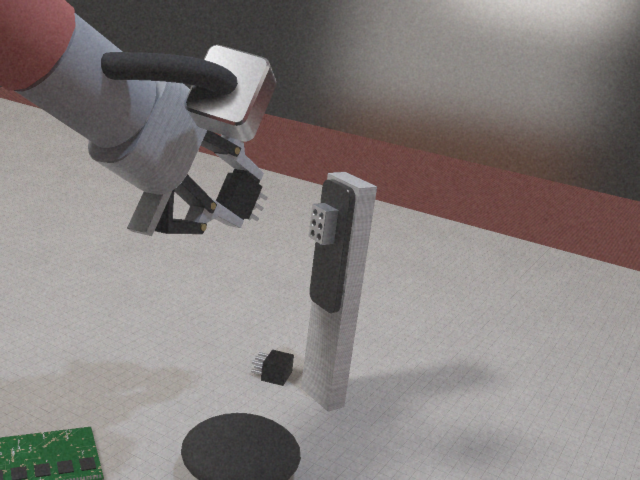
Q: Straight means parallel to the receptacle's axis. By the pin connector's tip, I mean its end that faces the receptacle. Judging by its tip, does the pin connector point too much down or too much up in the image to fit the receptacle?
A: down

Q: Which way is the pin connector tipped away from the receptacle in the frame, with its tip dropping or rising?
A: dropping

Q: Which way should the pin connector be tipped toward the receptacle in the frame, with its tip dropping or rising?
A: rising

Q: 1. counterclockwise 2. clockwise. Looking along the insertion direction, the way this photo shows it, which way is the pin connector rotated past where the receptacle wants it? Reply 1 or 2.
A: 1

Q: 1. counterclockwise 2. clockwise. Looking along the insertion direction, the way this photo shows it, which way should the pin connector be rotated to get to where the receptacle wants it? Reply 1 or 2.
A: 2

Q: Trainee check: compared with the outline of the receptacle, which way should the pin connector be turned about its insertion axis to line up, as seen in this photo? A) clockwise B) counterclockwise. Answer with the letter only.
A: A

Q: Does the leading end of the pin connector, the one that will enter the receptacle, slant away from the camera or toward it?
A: away

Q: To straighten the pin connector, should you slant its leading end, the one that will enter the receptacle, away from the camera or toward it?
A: toward

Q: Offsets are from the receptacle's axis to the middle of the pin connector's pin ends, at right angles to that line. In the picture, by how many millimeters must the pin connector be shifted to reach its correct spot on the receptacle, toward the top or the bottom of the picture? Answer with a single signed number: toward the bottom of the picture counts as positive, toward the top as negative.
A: +15.7 mm

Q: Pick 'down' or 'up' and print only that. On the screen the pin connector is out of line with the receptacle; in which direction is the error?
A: up

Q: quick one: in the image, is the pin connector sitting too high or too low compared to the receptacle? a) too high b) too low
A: a

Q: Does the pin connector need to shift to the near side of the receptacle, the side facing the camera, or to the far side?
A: near

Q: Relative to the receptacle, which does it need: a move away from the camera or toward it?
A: toward

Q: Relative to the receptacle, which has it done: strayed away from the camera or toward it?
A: away
